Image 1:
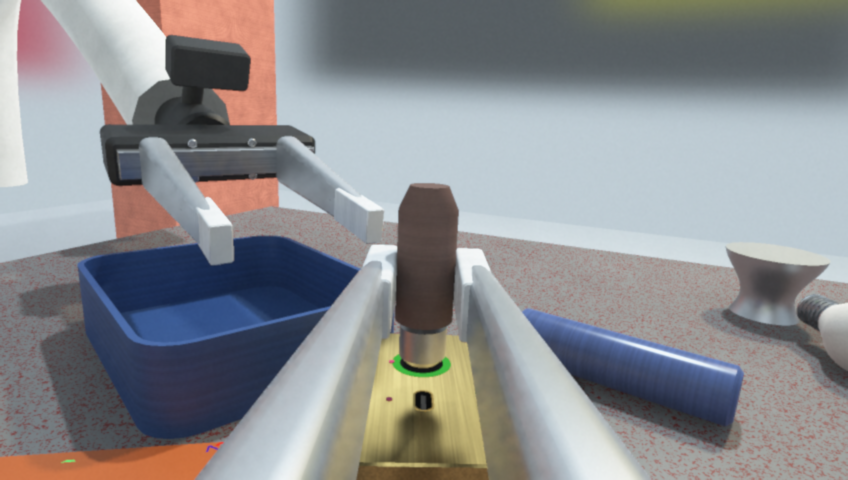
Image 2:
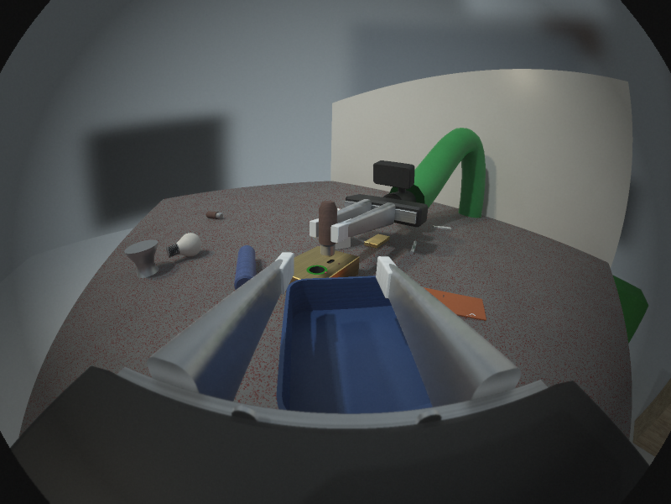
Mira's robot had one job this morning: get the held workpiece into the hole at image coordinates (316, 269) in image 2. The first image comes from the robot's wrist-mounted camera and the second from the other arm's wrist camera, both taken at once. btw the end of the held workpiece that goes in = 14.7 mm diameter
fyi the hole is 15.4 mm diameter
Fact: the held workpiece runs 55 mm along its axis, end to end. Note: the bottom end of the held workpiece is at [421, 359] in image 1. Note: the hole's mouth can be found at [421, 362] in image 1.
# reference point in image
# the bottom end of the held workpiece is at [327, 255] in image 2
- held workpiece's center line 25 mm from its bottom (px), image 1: [425, 284]
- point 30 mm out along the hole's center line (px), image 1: [425, 281]
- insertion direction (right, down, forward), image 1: [-0.04, 0.97, 0.24]
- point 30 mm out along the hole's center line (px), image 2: [316, 241]
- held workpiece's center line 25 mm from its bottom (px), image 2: [327, 231]
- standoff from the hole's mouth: 9.9 mm
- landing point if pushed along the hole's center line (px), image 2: [327, 263]
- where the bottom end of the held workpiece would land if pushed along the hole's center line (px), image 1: [420, 388]
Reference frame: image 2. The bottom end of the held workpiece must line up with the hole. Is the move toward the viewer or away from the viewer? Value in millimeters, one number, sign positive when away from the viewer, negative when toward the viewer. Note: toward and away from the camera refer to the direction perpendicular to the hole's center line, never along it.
-13.7
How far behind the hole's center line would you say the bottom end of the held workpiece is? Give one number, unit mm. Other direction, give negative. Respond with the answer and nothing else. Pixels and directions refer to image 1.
-17.4
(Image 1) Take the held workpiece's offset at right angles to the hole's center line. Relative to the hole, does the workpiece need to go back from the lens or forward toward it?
Back from the lens, 17.4 mm.
